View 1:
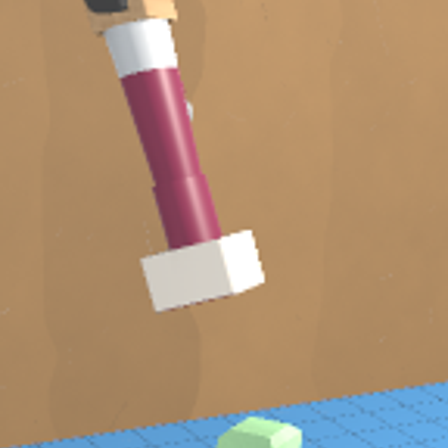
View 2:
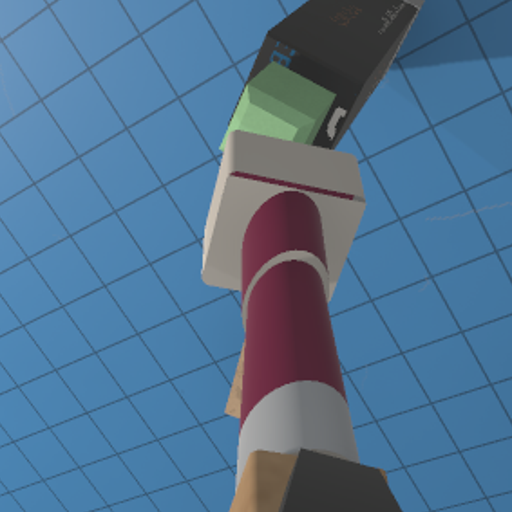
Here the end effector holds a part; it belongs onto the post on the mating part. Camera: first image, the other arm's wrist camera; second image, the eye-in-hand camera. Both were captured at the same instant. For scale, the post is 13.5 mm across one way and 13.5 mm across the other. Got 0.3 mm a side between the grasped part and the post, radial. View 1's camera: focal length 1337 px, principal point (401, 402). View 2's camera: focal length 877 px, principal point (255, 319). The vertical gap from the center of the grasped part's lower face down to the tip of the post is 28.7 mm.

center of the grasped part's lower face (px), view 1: (211, 297)
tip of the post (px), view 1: (260, 426)
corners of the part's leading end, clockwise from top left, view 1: (153, 314), (188, 299), (266, 281), (235, 294)
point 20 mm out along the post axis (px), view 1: (262, 337)
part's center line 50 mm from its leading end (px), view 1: (144, 57)
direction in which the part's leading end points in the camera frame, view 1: [0.24, 0.95, 0.17]
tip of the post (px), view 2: (263, 138)
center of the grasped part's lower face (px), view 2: (278, 197)
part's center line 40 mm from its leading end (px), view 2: (290, 392)
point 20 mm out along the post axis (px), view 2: (226, 179)
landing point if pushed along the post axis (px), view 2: (323, 135)
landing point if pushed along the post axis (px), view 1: (209, 426)
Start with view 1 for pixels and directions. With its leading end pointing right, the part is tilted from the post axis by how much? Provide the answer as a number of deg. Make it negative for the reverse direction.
17
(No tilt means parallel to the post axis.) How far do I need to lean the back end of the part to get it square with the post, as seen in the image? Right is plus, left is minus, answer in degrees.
17°
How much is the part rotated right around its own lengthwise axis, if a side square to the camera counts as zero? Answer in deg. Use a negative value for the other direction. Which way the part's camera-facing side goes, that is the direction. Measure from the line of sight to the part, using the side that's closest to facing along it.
-23
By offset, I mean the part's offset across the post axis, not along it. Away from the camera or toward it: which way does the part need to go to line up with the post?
away
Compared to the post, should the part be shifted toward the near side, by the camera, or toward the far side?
Toward the far side, 0.8 mm.
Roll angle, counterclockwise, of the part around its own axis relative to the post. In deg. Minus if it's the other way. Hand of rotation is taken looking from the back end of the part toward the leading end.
9
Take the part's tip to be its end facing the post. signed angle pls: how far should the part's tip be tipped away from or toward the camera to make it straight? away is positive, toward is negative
+11°
